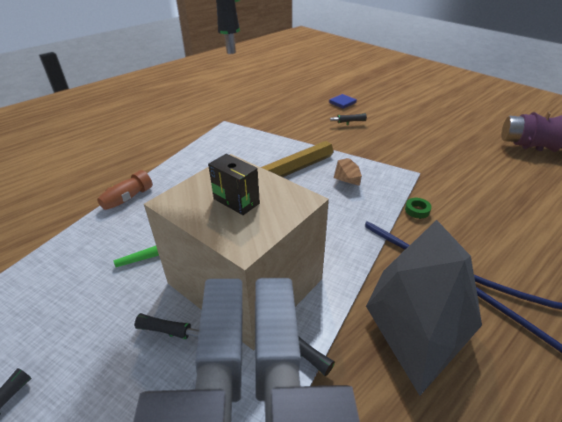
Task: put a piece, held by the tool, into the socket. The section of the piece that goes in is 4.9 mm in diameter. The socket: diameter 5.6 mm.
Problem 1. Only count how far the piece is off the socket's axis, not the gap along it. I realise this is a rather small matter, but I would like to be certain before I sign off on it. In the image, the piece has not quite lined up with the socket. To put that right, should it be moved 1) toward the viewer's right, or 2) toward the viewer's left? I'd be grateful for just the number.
2
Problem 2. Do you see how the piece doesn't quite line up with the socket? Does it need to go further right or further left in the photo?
It needs to go further left.
